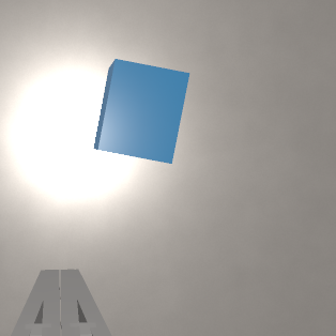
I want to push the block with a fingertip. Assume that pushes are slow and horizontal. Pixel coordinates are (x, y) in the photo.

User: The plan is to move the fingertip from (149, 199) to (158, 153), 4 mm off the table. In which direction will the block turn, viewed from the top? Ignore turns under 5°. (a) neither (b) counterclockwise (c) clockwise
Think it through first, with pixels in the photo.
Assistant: In the photo, it goes mostly up.
The center of mass is at (138, 113). Projected to the push's height, it's at (134, 114).
The push's line passes right of the center of mass.
Pushing up, right of the center of mass, turns it counterclockwise.
Answer: b
